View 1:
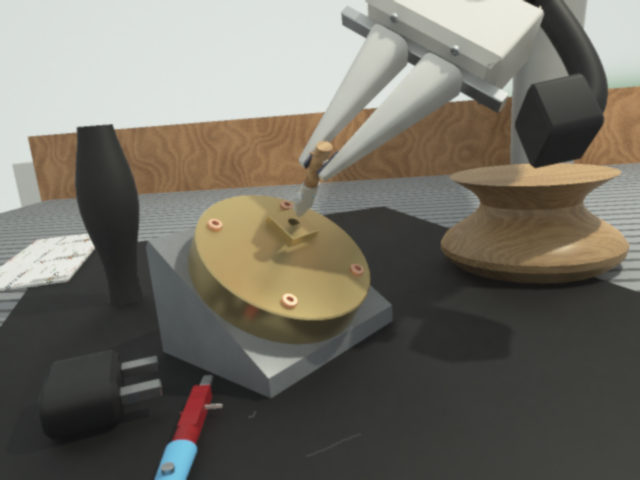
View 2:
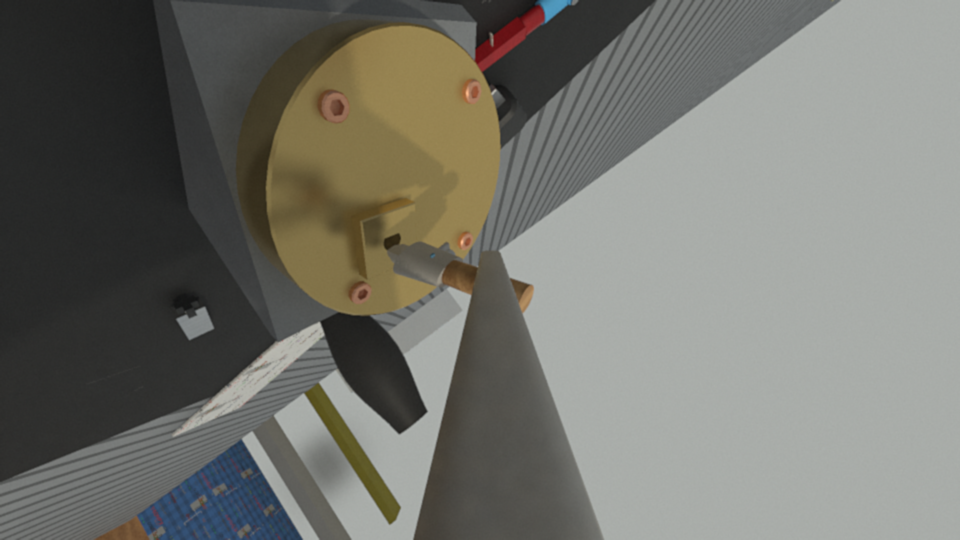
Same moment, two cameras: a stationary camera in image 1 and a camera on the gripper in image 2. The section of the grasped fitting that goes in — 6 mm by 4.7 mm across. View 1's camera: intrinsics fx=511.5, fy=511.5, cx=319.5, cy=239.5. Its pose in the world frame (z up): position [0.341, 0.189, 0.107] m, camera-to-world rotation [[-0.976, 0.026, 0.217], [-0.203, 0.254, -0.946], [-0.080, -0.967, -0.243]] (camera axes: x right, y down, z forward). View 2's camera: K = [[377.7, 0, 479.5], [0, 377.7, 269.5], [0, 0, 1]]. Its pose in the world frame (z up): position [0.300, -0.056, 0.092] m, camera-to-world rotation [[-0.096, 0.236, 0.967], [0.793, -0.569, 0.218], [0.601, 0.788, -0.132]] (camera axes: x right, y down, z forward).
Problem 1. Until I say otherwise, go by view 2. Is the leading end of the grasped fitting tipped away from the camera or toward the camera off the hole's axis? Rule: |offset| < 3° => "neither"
Toward
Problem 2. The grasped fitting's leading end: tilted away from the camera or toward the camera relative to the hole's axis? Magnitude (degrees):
Toward, 4°
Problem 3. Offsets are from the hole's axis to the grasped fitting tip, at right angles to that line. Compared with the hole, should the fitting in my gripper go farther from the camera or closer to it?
It should go farther from the camera.
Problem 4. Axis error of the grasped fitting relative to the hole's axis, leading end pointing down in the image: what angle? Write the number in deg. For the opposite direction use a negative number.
8
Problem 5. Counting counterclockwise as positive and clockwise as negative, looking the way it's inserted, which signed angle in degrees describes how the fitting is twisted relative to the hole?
7°
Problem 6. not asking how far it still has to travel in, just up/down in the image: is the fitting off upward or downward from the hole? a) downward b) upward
a
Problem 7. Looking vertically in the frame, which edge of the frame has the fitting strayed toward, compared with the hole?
The bottom edge
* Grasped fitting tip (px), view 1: [299, 215]
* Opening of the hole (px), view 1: [294, 222]
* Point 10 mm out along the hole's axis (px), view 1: [300, 206]
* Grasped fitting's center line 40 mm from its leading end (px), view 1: [323, 150]
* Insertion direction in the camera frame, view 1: [-0.35, 0.75, 0.56]
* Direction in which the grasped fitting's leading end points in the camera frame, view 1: [-0.28, 0.68, 0.68]
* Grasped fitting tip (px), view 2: [391, 250]
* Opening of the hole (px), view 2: [392, 241]
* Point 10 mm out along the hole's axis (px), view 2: [415, 253]
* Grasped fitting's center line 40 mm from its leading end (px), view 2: [517, 296]
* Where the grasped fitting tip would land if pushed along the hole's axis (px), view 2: [384, 246]
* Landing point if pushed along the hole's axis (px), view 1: [297, 220]
